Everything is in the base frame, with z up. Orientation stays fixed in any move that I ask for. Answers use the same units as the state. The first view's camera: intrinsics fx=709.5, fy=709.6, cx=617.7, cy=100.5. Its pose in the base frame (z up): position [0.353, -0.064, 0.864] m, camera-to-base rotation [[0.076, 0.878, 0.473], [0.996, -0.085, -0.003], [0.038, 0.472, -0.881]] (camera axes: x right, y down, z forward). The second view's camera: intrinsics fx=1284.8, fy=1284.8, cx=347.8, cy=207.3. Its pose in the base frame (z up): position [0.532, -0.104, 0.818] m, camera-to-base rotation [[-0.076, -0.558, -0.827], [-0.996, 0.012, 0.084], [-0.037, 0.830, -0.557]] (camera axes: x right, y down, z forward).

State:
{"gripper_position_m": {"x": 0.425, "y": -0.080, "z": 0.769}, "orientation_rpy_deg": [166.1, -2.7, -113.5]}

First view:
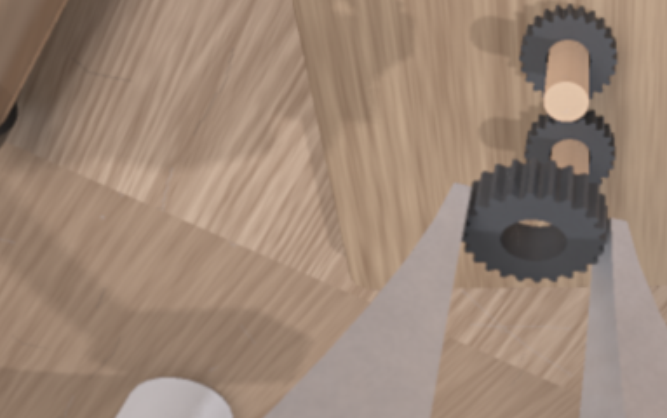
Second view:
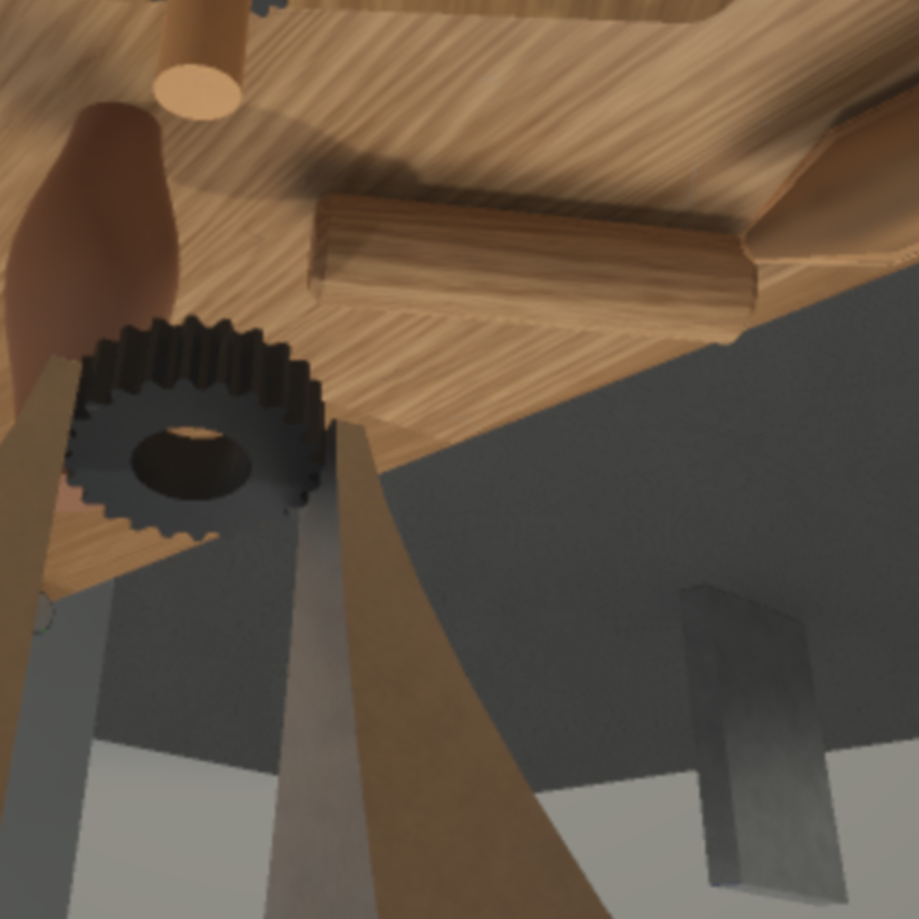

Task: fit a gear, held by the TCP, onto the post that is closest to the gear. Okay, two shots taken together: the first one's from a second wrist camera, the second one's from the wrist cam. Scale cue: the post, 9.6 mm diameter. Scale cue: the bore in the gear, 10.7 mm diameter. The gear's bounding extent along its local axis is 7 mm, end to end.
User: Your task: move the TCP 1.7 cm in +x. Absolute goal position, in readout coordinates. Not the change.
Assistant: {"x": 0.442, "y": -0.080, "z": 0.769}

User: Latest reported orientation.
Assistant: [166.1, -2.7, -113.5]
